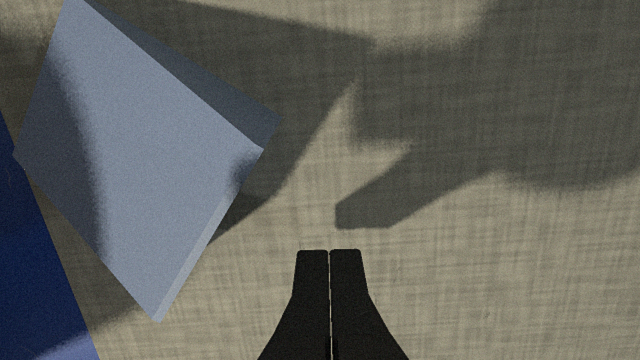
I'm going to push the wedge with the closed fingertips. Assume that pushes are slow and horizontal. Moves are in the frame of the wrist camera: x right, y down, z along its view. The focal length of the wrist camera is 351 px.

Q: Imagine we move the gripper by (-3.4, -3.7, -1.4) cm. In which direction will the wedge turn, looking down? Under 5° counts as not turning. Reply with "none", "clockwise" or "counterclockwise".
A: counterclockwise
